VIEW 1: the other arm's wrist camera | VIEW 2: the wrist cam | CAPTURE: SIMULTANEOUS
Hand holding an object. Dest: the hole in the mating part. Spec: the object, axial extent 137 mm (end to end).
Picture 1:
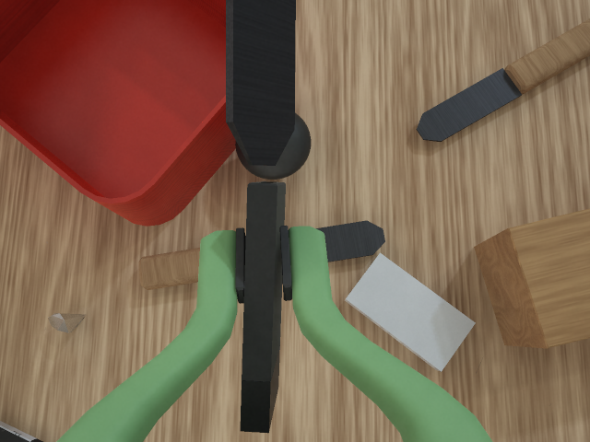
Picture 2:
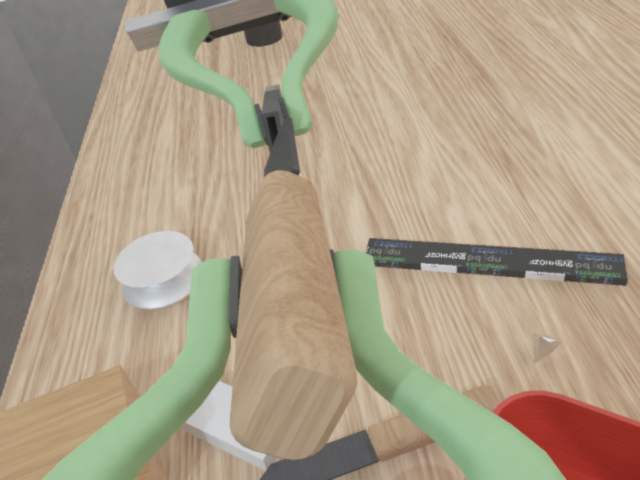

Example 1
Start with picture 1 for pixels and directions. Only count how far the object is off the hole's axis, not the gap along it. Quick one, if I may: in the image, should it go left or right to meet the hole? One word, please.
right
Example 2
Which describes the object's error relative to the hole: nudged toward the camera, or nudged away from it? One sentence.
It's nudged toward the camera.
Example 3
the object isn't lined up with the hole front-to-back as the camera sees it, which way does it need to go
back, away from the camera
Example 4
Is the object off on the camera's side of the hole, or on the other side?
the camera's side
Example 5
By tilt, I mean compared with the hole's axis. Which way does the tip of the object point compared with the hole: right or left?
Right
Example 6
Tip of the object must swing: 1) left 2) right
1
